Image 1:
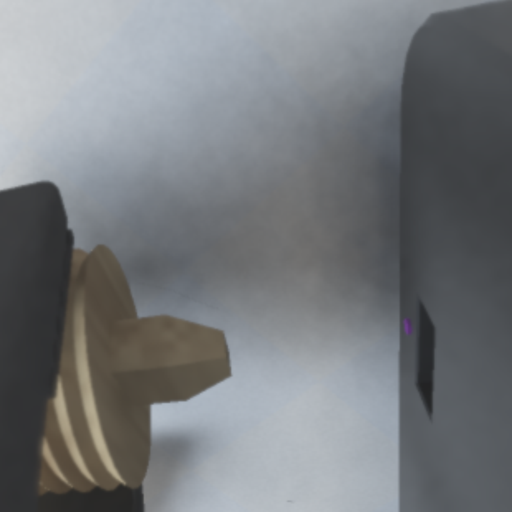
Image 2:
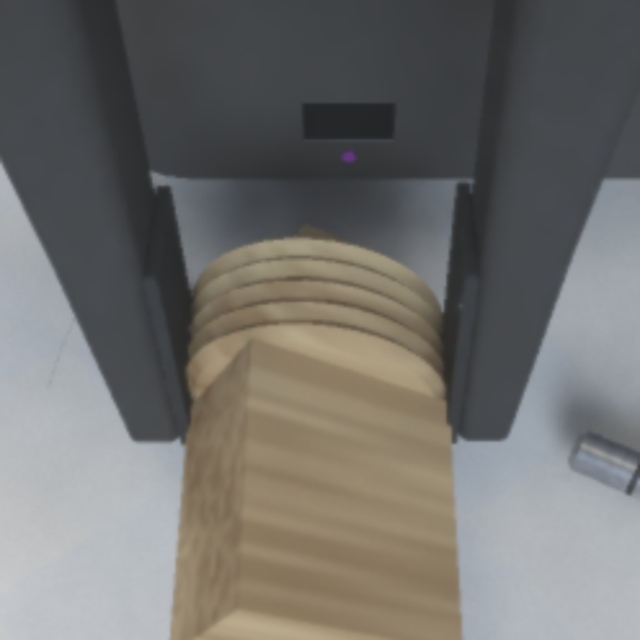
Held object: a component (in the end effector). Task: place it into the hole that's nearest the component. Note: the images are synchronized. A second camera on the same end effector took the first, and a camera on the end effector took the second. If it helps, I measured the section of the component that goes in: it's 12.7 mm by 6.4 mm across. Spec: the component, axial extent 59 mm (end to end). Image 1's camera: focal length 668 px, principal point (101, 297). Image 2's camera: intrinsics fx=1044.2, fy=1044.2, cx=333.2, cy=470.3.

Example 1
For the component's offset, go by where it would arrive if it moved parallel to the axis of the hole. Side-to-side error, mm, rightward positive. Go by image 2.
-4 mm

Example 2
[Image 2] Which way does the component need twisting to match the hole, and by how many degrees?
Counterclockwise, 31°

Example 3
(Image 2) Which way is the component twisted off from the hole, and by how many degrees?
Clockwise, 31°

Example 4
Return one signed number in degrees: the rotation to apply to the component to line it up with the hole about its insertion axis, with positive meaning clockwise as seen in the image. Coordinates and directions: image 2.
-31

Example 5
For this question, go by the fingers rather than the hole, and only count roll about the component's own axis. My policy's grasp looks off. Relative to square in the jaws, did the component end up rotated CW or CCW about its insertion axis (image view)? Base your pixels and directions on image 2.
CW

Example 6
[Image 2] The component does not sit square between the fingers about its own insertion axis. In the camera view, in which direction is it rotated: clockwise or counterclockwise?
Clockwise

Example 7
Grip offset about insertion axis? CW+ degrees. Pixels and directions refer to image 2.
+31°
